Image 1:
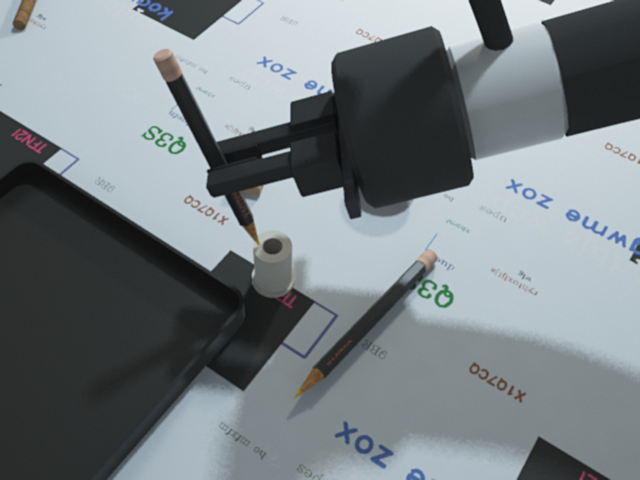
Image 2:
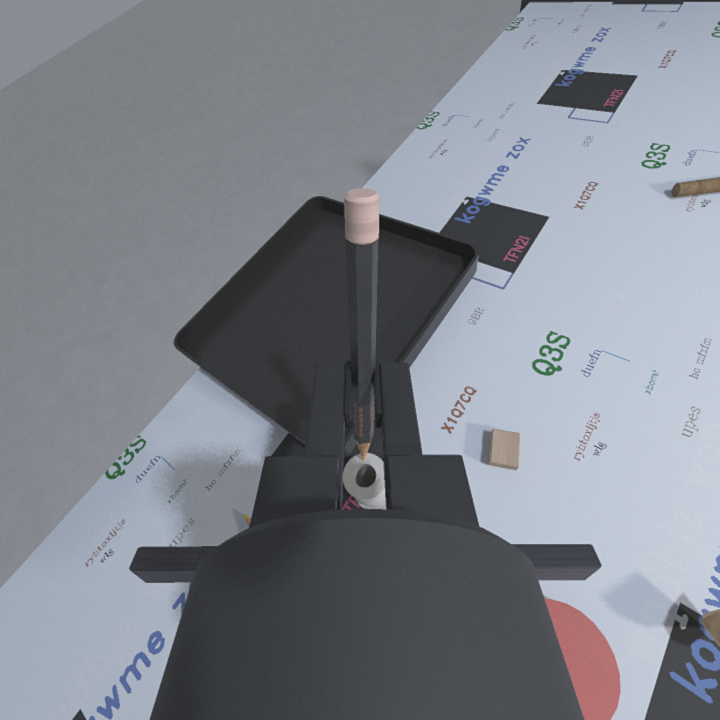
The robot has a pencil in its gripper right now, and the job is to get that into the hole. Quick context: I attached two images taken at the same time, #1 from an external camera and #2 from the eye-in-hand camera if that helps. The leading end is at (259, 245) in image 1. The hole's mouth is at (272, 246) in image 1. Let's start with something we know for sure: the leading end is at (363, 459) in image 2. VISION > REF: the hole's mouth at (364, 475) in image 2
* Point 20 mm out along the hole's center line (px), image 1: (271, 226)
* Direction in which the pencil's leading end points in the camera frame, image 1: [0.29, 0.68, 0.67]
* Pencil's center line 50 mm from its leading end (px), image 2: (363, 397)
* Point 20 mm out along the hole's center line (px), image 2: (357, 467)
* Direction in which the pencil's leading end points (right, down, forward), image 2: [0.01, 0.74, 0.67]
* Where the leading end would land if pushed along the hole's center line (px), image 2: (364, 460)
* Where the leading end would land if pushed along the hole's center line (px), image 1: (259, 246)
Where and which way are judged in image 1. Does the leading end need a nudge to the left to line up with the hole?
No
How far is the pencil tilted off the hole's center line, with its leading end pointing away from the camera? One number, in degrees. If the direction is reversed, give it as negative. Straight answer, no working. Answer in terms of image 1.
-11.9
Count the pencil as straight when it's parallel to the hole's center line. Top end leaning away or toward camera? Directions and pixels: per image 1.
away
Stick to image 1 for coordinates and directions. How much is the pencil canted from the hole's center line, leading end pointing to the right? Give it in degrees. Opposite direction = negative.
+17.9
